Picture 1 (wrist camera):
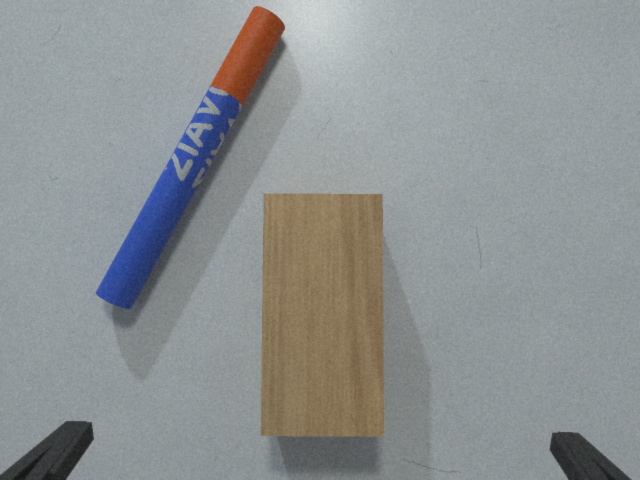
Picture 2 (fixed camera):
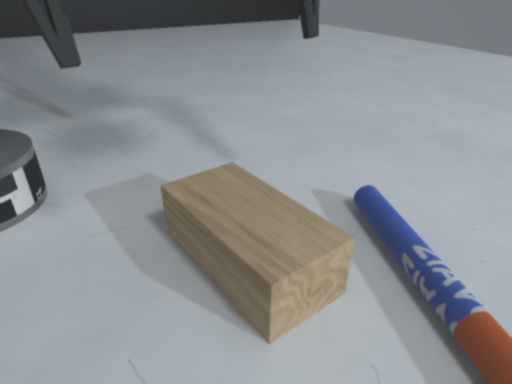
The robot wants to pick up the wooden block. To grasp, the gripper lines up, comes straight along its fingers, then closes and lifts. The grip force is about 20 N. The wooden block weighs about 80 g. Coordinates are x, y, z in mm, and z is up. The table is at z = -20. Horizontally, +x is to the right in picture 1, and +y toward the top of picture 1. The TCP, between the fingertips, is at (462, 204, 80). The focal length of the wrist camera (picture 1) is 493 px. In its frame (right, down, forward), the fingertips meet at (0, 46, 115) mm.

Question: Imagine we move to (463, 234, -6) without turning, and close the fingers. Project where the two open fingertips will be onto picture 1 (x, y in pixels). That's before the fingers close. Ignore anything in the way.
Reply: (194, 291) and (454, 296)

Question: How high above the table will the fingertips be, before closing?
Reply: 14 mm

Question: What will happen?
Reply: It's held firmly, and lifts cleanly.

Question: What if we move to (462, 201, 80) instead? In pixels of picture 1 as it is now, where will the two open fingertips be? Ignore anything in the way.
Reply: (93, 441) and (550, 452)

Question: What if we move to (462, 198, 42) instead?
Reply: (149, 412) and (494, 420)

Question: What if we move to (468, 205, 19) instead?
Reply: (188, 373) and (487, 380)
